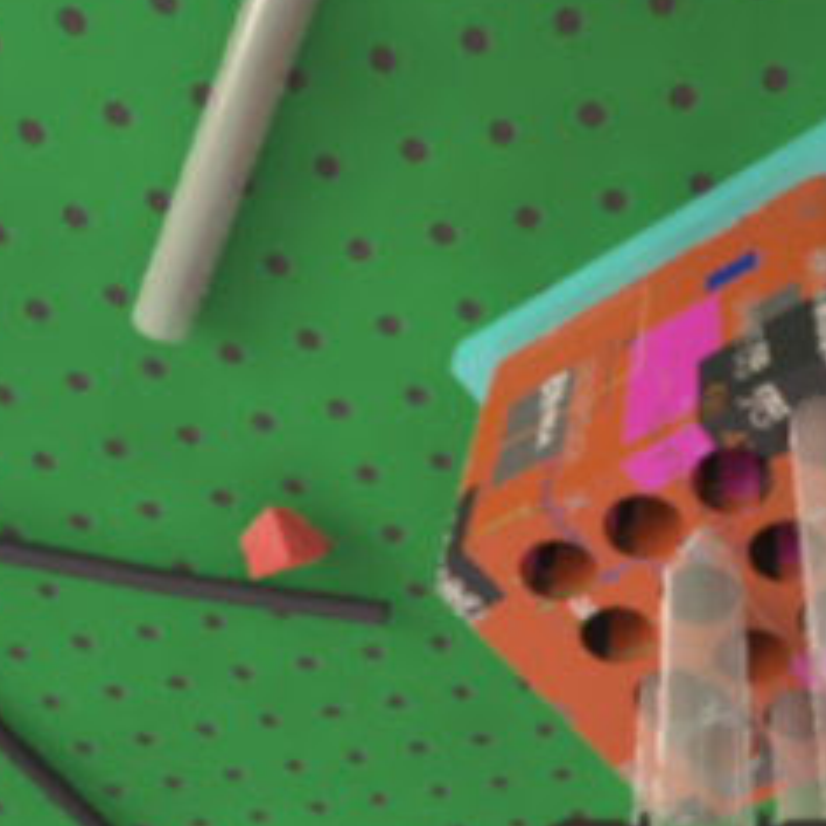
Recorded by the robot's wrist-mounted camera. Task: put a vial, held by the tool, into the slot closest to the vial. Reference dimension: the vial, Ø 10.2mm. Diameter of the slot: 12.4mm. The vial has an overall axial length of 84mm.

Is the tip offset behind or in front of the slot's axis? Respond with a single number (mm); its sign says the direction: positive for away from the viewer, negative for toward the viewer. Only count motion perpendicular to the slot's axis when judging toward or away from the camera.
0
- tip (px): (703, 534)
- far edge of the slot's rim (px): (732, 514)
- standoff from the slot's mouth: 13 mm
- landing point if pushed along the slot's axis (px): (703, 480)
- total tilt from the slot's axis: 0.0°
